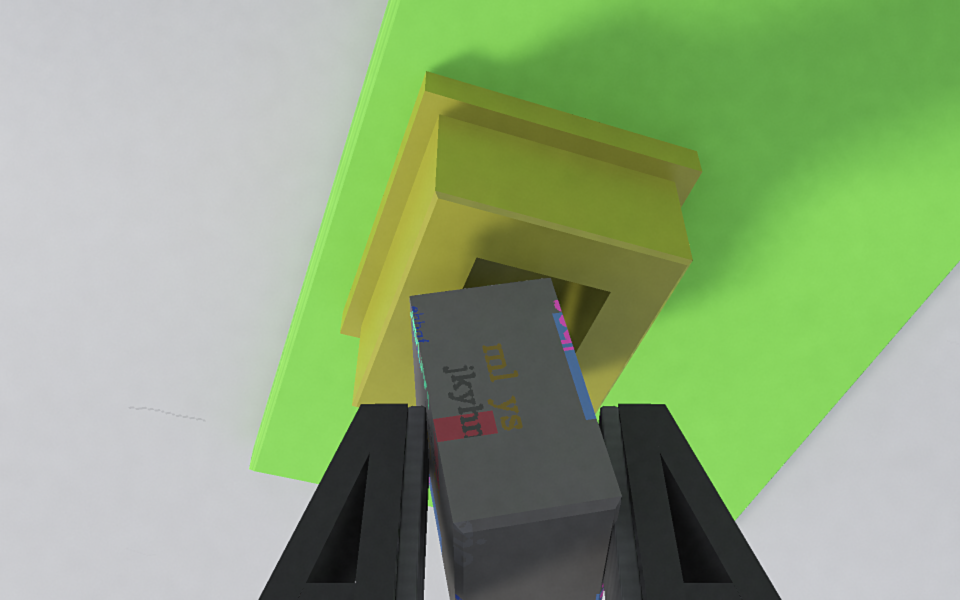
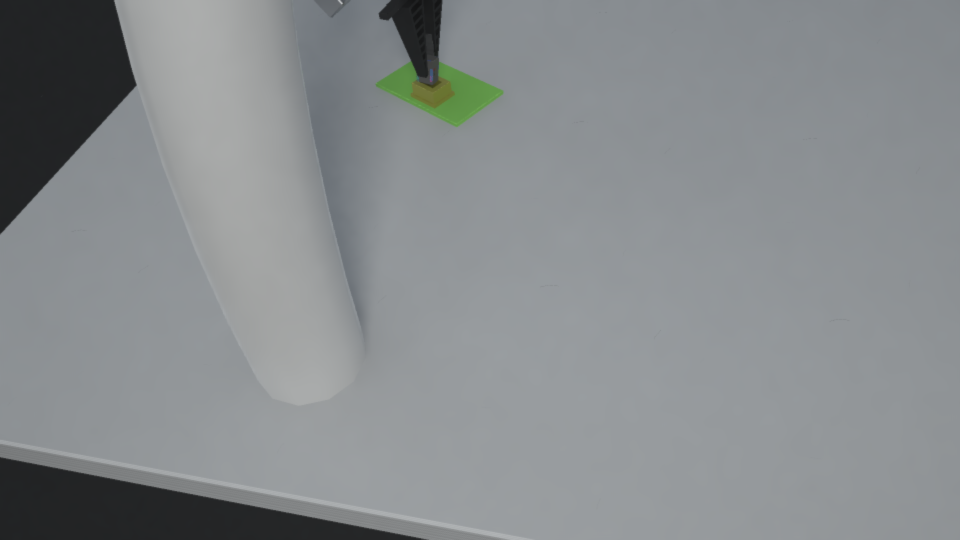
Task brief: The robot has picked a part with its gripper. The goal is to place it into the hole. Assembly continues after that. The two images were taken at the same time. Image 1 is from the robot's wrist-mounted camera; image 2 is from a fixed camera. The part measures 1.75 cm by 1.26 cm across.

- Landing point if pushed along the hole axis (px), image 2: [427, 83]
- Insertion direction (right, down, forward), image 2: [0.07, 0.66, 0.75]
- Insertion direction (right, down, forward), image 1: [0.00, -0.68, 0.73]
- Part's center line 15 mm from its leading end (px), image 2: [427, 66]
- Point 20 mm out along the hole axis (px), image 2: [428, 63]
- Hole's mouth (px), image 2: [430, 82]
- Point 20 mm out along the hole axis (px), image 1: [516, 511]
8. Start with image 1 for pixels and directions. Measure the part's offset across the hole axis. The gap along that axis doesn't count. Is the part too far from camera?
No
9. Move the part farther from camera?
Yes
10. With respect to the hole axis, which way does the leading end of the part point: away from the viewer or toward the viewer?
Toward
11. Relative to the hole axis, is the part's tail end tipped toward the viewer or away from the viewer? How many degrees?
4° away
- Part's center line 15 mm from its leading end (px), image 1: [511, 479]
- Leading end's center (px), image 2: [427, 81]
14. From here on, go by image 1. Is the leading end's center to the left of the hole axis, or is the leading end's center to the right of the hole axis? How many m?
0.0031 m left
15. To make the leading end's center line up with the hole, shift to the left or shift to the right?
Right
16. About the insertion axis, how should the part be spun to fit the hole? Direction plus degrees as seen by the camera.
CW 19°
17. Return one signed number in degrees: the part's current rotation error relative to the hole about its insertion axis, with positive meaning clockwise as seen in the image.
-19
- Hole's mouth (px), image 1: [511, 340]
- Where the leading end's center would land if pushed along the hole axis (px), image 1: [478, 326]
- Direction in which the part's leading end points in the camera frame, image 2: [-0.07, 0.76, 0.65]
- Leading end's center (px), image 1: [478, 346]
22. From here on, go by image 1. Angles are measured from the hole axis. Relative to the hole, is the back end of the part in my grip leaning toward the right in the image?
Yes
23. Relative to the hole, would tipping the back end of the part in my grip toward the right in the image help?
No
